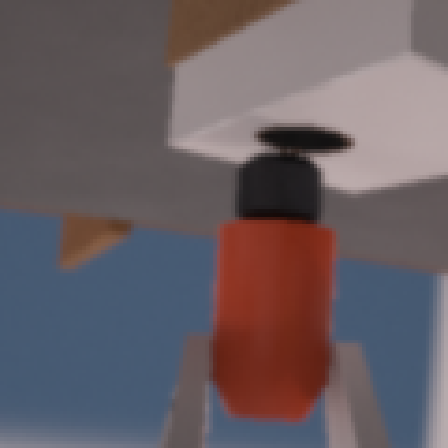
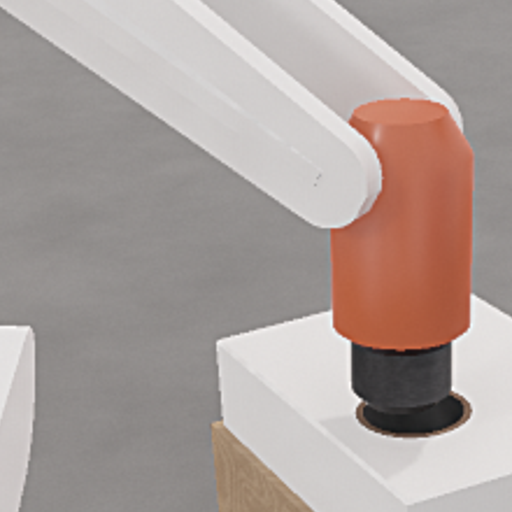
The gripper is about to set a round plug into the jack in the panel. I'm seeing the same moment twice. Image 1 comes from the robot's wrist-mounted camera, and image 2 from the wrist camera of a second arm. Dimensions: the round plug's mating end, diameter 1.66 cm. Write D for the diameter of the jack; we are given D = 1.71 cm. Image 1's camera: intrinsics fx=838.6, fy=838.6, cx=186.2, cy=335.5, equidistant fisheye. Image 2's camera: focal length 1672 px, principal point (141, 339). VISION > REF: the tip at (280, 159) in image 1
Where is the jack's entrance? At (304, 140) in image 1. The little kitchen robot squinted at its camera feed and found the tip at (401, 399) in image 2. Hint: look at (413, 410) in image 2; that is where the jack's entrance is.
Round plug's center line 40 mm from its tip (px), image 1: (269, 367)
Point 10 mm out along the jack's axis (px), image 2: (411, 357)
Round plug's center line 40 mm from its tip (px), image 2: (400, 169)
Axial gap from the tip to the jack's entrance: 4 mm
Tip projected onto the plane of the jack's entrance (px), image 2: (402, 421)
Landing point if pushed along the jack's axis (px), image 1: (282, 138)
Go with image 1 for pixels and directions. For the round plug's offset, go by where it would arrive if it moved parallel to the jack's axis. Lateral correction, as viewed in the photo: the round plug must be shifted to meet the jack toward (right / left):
Right
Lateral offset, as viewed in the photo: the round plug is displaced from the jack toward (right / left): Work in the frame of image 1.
Left
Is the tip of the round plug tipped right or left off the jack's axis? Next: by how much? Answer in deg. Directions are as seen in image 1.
Left, 2°
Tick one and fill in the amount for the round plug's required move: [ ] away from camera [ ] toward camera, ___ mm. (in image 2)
Away from camera, 4 mm
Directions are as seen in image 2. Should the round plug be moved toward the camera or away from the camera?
away from the camera
